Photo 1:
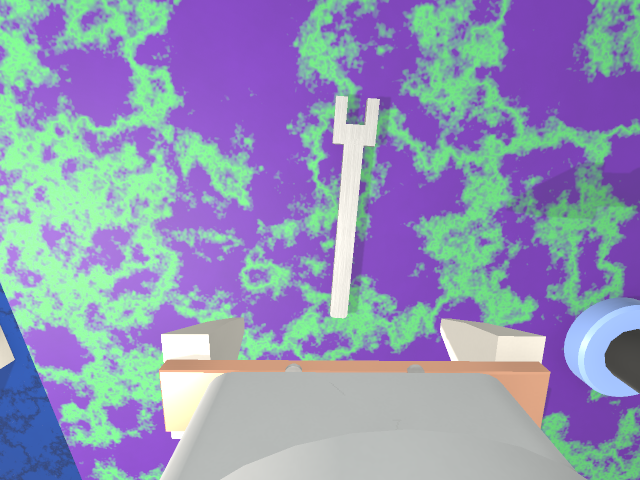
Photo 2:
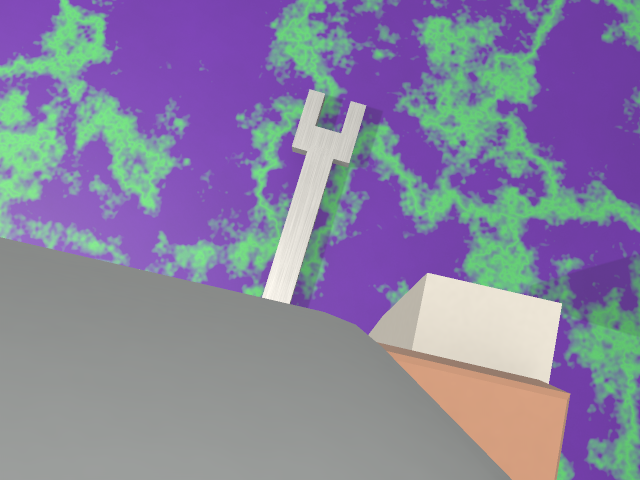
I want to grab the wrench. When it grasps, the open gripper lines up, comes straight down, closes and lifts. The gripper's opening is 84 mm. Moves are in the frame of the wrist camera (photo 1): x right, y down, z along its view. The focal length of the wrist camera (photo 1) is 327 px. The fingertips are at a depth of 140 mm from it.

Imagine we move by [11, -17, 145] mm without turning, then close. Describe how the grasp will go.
It's held firmly, and lifts cleanly.

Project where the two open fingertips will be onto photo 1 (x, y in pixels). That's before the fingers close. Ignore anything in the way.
[295, 261] and [391, 262]

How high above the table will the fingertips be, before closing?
5 mm

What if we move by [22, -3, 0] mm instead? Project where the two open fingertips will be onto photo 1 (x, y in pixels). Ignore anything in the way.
[295, 315] and [491, 317]

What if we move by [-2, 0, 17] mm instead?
[247, 314] and [422, 315]
